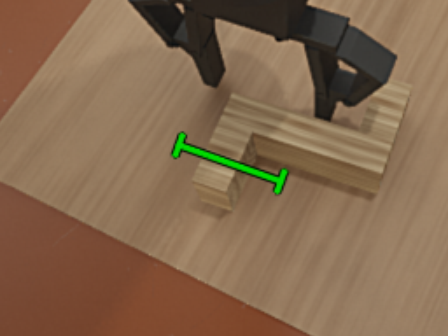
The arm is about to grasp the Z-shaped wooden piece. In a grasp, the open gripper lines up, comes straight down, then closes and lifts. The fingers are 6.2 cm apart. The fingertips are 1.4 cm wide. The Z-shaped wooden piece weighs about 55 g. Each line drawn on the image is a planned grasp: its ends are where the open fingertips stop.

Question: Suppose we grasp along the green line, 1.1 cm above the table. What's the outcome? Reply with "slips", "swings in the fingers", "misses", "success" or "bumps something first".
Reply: success
